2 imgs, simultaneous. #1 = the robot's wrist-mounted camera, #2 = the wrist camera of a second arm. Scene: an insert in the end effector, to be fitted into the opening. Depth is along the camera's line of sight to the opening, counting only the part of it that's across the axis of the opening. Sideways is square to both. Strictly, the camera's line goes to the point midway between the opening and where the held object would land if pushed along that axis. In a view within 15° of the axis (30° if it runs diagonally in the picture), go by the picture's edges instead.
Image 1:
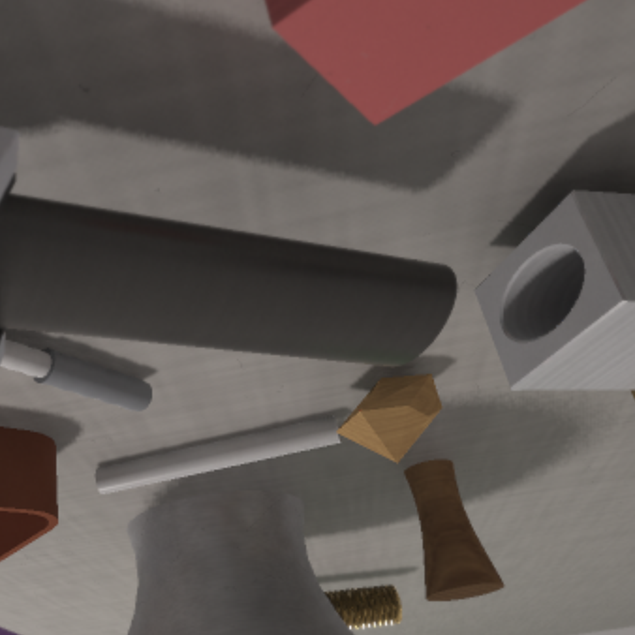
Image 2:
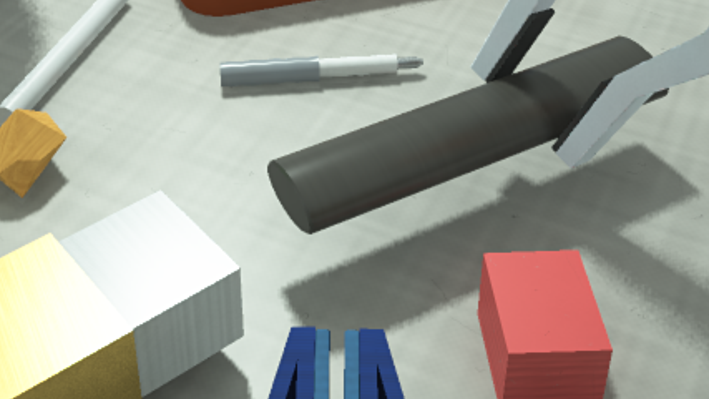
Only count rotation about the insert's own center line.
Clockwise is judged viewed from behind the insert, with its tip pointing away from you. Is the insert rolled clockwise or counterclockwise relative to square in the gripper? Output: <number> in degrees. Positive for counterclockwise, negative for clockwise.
-10.8

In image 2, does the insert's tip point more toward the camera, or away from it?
Toward

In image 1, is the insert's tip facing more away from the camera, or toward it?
Away

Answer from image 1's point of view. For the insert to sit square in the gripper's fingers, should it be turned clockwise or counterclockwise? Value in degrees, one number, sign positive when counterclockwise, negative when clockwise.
+10.8
